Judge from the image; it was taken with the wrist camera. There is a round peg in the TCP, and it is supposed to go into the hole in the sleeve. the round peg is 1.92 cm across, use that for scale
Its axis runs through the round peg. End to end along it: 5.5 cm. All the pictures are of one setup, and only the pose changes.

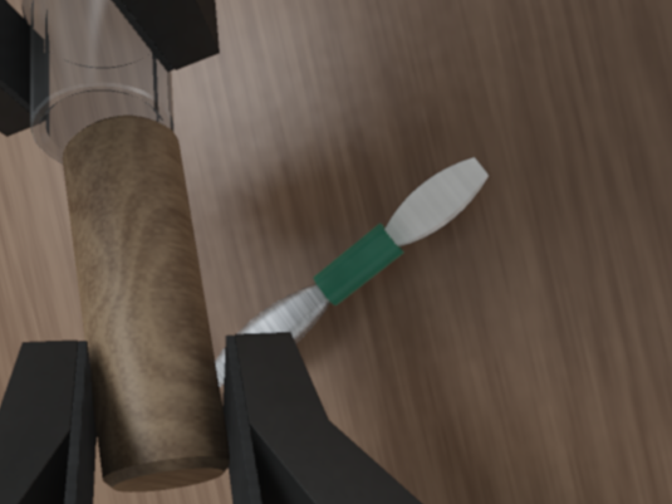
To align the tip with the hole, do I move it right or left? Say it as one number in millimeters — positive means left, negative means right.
3
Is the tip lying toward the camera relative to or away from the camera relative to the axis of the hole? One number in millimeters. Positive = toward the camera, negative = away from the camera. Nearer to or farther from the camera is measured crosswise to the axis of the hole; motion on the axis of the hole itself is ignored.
5

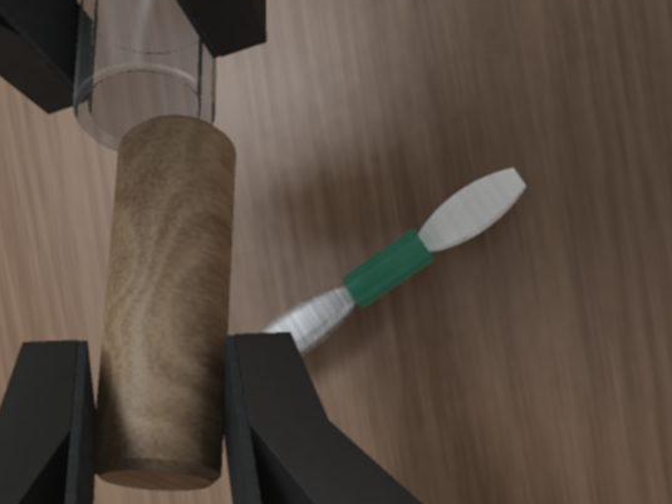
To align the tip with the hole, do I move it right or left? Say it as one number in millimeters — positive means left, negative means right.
6
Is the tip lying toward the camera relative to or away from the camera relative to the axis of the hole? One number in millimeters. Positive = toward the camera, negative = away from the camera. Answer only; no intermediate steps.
4

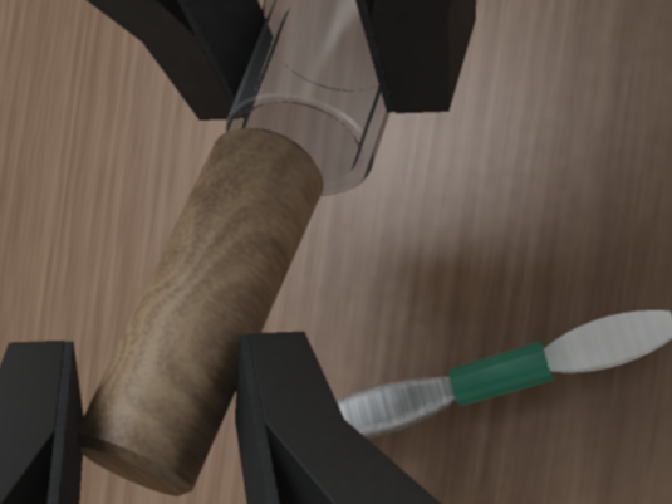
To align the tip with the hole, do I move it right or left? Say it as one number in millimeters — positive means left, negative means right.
-3
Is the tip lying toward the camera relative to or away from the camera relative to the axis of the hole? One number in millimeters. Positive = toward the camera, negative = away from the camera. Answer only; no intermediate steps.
-1

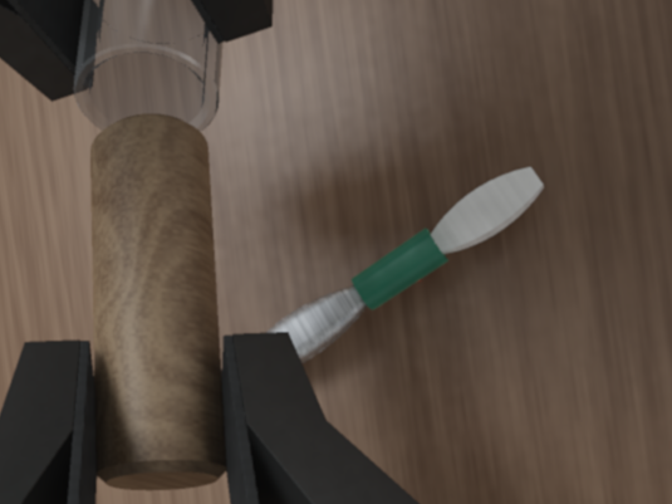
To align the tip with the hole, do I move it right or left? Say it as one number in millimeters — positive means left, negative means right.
1
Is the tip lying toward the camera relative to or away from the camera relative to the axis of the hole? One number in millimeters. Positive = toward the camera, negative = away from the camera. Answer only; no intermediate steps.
1

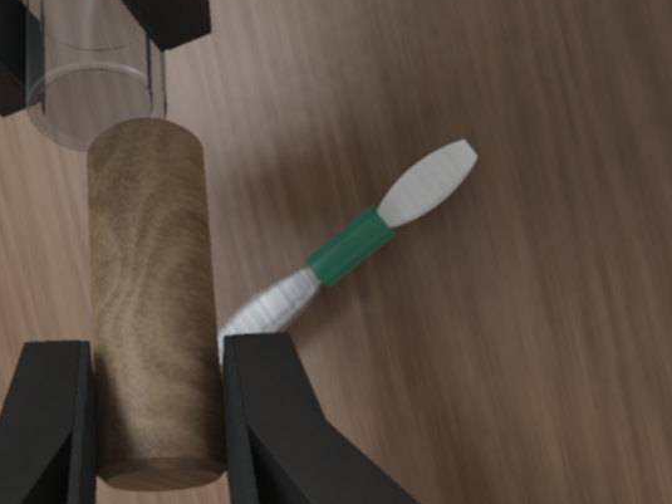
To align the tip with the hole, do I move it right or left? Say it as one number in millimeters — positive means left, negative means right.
8
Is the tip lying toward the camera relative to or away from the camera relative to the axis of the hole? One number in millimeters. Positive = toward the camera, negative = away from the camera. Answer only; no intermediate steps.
5

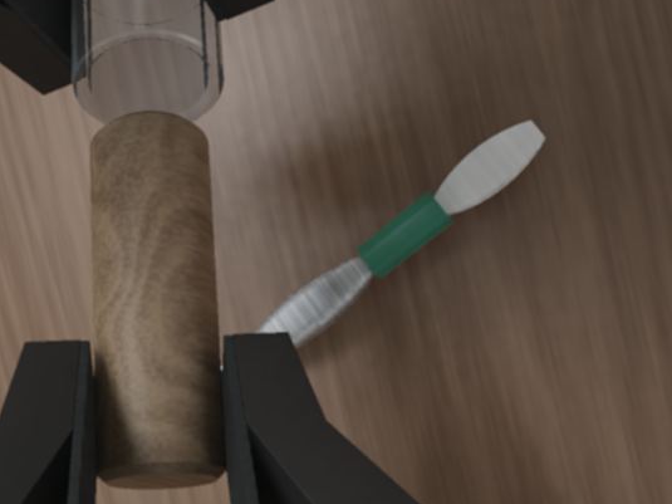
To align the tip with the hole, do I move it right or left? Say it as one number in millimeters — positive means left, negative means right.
0
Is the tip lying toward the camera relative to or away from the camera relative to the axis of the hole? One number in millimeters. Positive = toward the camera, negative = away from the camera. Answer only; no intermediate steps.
-2

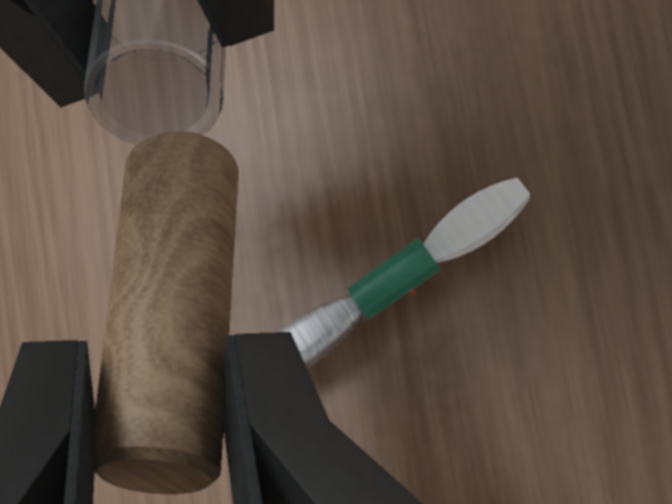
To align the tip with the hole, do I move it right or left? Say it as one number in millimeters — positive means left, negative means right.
6
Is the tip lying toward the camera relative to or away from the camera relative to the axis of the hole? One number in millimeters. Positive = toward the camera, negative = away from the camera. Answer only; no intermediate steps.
0

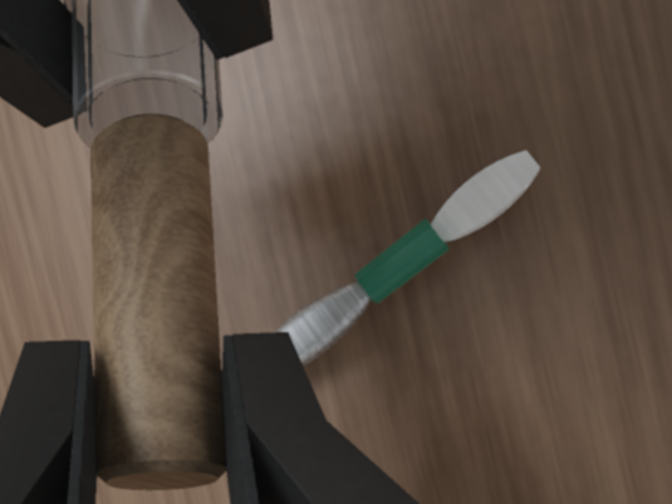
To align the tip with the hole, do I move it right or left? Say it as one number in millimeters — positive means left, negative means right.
0
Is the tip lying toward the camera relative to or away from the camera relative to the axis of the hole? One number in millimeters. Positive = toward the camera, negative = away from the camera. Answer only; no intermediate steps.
0
